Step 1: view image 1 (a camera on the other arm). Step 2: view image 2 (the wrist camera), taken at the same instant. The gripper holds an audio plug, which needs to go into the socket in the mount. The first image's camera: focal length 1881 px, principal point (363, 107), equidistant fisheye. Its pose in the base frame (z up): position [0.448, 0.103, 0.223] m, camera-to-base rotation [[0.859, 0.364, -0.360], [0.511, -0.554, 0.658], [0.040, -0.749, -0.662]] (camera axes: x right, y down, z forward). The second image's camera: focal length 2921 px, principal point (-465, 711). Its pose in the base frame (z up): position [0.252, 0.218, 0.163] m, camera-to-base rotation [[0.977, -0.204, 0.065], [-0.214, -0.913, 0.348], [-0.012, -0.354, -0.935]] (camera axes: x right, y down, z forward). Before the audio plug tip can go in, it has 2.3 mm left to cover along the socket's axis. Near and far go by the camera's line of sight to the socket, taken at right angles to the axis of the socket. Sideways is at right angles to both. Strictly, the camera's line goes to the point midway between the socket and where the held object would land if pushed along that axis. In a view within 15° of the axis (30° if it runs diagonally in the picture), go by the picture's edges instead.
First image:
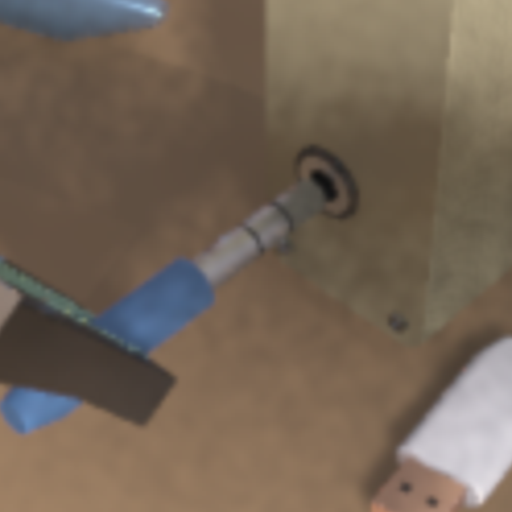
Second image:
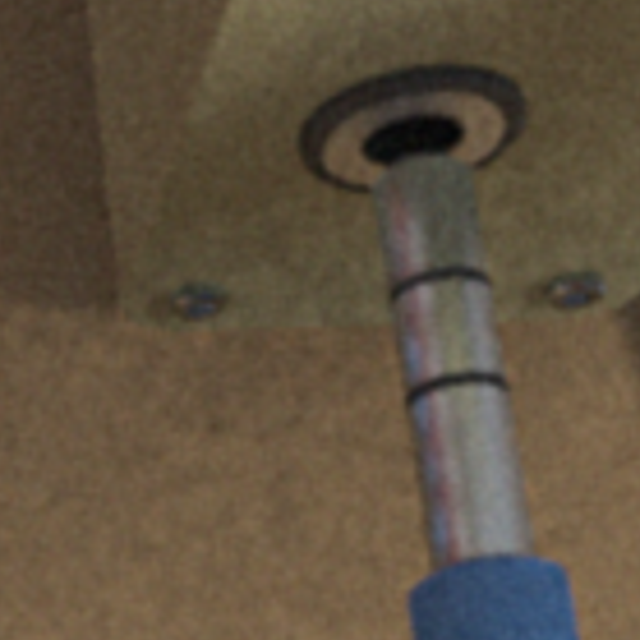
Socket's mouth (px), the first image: (323, 185)
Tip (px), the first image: (315, 191)
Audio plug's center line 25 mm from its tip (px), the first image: (214, 266)
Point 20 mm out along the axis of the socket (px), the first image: (244, 244)
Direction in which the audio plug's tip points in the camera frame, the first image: [0.66, -0.48, 0.58]
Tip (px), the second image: (419, 169)
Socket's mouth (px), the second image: (413, 140)
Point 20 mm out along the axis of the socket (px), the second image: (455, 411)
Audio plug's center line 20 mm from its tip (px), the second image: (463, 443)
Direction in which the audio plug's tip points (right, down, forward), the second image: [-0.03, -0.93, 0.35]
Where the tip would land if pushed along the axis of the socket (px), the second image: (414, 139)
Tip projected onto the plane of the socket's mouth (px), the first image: (324, 185)

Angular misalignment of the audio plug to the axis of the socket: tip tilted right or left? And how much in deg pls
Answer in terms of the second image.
0°

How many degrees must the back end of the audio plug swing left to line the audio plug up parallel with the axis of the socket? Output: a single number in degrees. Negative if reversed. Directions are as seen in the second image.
0
